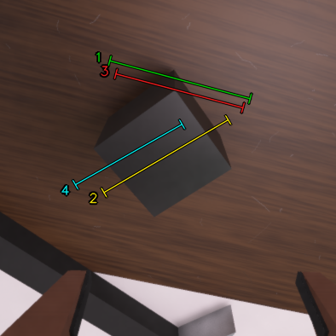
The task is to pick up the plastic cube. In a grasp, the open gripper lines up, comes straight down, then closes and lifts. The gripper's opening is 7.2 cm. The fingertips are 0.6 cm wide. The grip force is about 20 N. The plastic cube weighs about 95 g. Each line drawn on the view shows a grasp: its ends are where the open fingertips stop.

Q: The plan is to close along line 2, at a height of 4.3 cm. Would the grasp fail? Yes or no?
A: No
